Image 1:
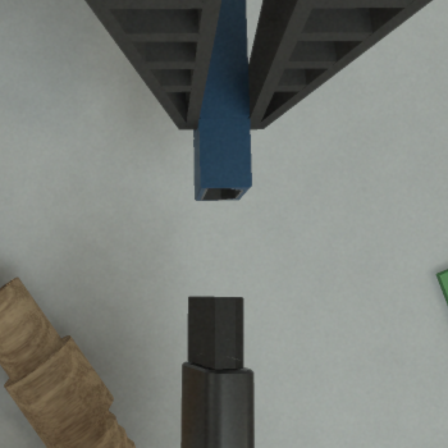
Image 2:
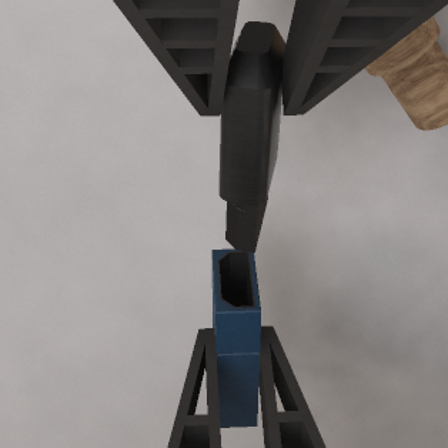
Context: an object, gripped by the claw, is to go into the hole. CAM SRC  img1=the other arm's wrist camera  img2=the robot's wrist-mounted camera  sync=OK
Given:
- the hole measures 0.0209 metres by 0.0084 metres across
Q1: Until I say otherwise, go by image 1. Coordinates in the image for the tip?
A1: (216, 296)
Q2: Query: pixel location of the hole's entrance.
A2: (221, 194)
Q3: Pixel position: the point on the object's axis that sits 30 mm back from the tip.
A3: (216, 430)
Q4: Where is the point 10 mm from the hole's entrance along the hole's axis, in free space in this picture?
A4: (222, 234)
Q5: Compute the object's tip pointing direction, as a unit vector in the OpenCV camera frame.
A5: [0.02, -0.98, 0.21]
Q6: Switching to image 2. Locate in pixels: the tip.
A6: (246, 223)
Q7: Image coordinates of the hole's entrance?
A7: (235, 278)
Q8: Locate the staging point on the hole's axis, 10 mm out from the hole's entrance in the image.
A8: (235, 252)
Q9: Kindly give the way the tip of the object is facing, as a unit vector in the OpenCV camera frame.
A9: [-0.01, 0.81, 0.58]
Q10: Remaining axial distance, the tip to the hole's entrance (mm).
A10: 25 mm
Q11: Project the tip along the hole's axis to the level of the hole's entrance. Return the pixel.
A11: (244, 293)
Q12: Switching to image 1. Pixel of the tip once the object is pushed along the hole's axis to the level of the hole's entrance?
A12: (214, 191)
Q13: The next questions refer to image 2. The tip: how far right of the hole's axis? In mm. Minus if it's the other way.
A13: +3
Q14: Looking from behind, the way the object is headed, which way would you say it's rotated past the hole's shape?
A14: Clockwise.
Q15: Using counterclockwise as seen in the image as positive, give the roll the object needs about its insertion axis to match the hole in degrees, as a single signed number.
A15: 15
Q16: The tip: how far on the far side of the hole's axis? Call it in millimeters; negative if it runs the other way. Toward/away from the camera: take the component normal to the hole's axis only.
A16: -5
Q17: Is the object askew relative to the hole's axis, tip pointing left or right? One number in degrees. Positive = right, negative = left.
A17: -2
